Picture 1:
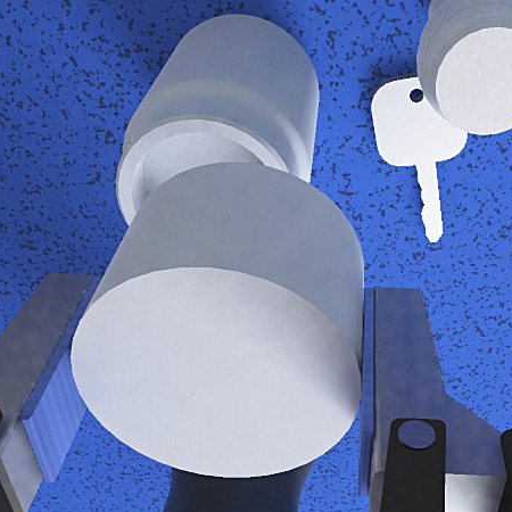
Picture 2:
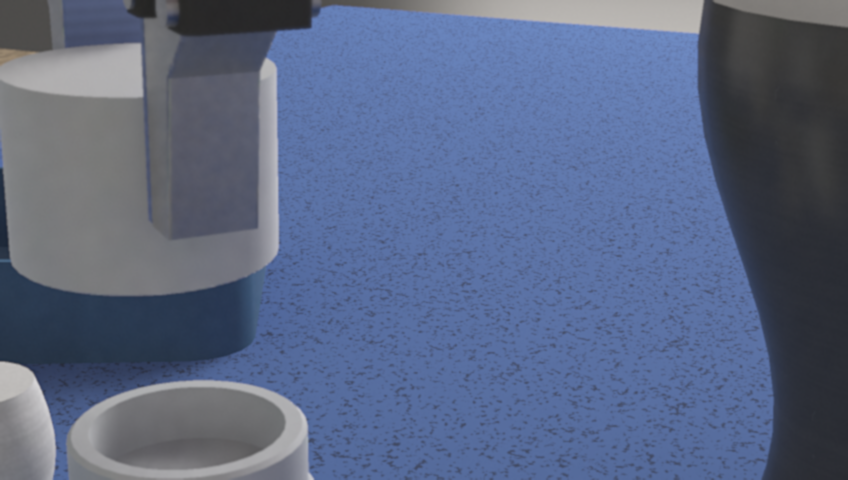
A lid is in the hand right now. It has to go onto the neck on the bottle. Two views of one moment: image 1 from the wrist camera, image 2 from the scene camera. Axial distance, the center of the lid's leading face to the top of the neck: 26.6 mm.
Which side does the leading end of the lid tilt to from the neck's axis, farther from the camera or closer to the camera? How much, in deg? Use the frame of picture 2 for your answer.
1° farther
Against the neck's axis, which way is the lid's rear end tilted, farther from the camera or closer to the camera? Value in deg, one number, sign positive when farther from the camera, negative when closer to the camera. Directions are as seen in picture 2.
-1
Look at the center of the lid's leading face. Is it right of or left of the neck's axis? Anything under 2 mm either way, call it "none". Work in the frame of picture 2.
Left
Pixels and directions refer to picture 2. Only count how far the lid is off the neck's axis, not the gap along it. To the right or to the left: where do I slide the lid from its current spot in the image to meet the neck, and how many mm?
To the right, 5.1 mm
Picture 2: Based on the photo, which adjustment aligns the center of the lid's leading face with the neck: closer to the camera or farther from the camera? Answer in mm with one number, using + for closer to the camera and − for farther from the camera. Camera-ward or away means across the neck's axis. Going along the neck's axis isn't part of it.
+11.0
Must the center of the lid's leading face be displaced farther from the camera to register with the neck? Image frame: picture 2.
No
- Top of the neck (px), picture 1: (206, 202)
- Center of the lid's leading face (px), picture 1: (246, 268)
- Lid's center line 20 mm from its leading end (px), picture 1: (228, 340)
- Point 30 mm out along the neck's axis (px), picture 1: (177, 285)
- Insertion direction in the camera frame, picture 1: [0.02, -0.61, 0.79]
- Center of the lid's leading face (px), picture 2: (146, 250)
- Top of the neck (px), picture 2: (188, 425)
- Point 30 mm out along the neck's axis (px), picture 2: (179, 249)
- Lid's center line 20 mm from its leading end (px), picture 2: (141, 130)
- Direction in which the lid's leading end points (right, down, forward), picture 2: [-0.02, 0.95, 0.31]
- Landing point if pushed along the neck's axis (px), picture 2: (155, 400)
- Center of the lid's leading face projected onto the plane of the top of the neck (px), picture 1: (262, 196)
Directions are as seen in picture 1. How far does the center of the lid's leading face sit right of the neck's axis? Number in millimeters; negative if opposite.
+10.9
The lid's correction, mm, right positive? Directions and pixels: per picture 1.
-10.9 mm
